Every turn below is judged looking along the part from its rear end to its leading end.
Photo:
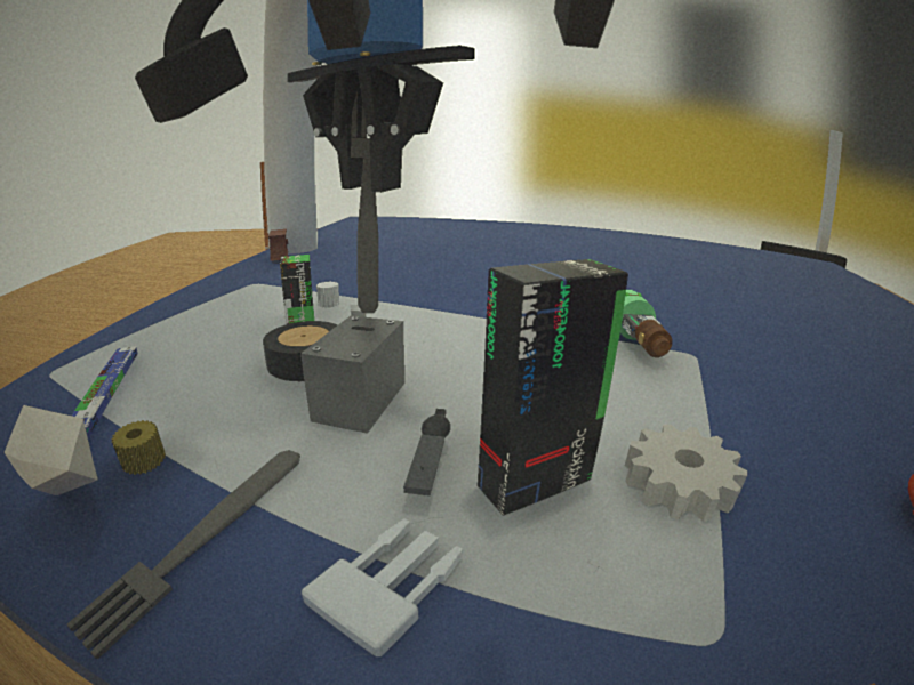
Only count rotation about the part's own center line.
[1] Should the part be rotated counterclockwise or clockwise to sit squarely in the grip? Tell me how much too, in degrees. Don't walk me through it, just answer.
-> Clockwise, 31°
